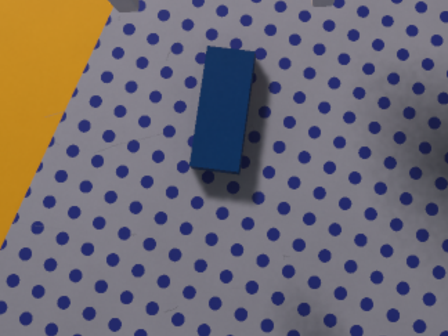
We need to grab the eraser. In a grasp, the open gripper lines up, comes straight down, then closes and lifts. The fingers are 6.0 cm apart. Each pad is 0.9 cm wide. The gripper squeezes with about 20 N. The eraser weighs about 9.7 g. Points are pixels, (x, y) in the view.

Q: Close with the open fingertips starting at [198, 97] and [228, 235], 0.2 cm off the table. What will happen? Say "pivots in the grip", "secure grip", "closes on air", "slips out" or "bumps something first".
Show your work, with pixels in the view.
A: Way in: a finger hits the eraser at [205, 91].
Answer: bumps something first
